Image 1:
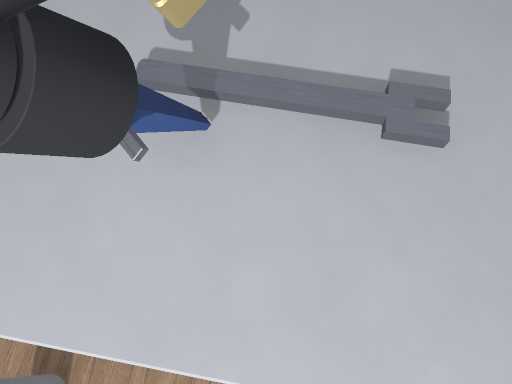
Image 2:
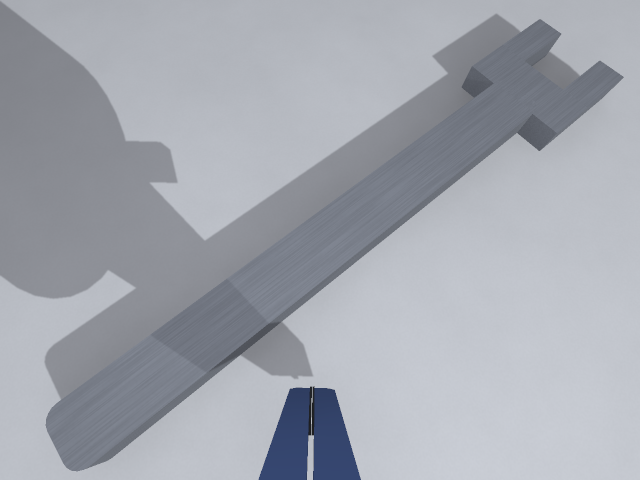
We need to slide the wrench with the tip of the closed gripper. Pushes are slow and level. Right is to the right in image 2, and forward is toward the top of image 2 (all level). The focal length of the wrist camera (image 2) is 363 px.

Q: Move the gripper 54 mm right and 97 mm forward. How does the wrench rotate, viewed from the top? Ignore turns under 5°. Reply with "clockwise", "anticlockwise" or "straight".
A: straight
